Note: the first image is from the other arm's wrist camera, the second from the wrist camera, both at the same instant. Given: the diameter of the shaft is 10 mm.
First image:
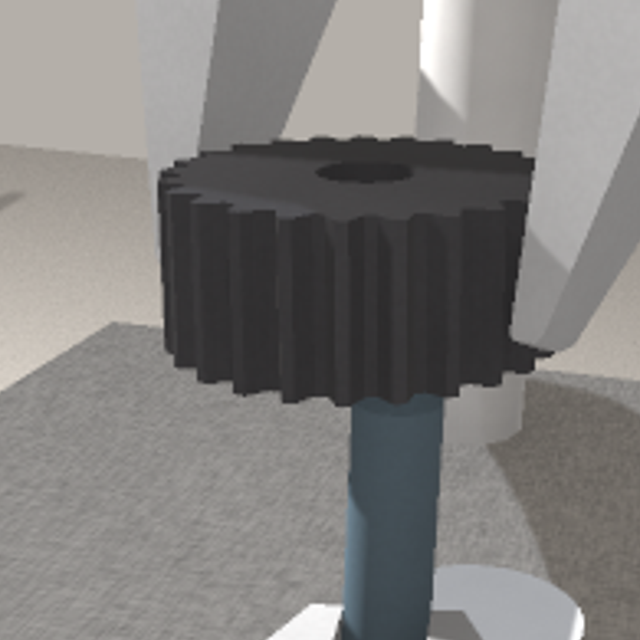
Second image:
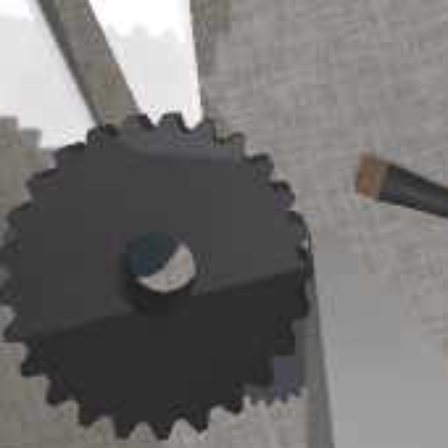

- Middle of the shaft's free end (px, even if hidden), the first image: (399, 380)
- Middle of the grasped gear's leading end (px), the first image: (367, 333)
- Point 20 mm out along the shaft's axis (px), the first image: (409, 201)
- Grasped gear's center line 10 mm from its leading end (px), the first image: (367, 244)
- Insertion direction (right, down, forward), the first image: [-0.09, 0.96, 0.27]
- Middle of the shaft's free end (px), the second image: (138, 246)
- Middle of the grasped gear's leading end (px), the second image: (165, 254)
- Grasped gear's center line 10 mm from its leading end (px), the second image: (160, 264)
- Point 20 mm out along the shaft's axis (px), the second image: (115, 266)
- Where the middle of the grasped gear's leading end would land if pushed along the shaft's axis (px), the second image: (168, 250)
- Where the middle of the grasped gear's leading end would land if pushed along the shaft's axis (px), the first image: (366, 369)
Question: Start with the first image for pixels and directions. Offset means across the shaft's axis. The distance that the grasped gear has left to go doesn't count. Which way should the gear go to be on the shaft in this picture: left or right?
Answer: right
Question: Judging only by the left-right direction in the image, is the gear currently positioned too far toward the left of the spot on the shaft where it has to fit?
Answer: Yes
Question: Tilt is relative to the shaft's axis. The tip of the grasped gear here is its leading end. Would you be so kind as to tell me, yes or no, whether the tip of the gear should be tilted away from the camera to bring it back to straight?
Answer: Yes
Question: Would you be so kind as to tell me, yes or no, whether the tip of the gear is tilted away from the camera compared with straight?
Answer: No
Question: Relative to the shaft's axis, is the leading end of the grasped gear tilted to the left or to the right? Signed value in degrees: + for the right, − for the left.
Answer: +2.8
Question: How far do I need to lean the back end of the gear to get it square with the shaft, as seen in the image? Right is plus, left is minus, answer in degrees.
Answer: 2.8°
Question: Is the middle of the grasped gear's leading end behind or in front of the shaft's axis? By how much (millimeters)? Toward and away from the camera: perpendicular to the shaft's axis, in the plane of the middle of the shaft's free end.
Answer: 3 mm behind
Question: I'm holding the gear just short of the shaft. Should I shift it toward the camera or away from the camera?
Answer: I should shift it toward the camera.
